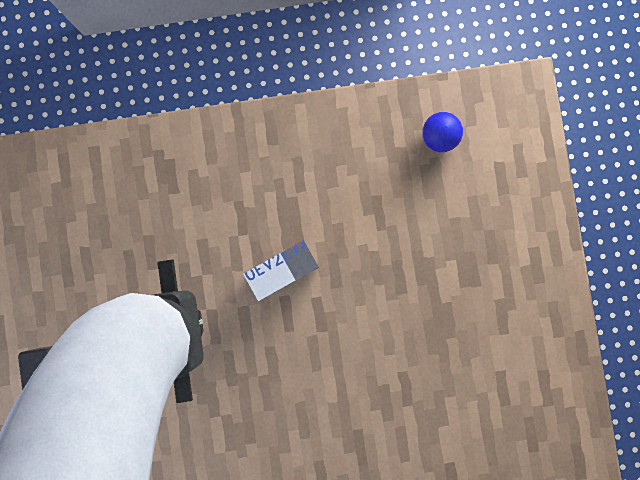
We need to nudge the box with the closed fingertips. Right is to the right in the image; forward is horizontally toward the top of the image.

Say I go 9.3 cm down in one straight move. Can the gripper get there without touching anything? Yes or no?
No
